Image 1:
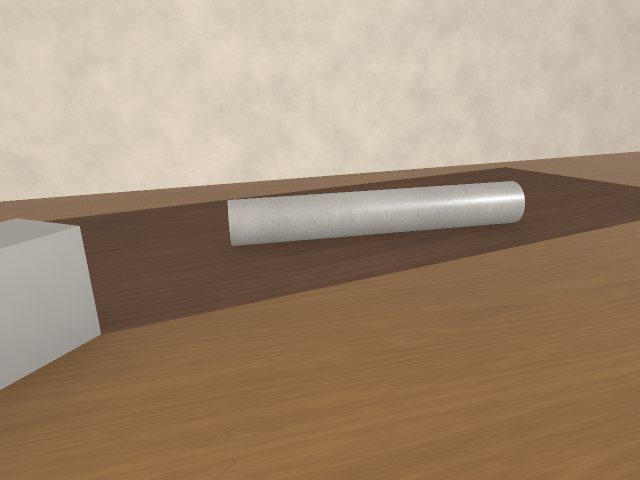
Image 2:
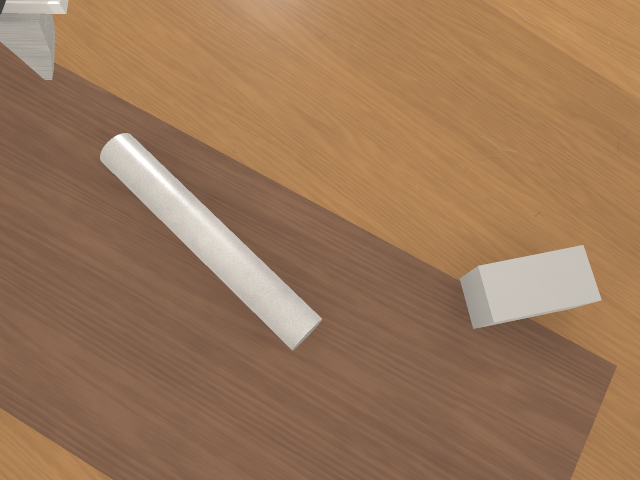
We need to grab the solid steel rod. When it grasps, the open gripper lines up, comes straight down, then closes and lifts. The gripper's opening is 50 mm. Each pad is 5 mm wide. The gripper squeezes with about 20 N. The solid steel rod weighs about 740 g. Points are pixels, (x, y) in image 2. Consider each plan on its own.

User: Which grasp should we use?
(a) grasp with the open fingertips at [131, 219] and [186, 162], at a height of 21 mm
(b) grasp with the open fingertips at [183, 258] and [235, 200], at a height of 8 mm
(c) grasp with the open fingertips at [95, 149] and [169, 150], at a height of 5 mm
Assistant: (b)
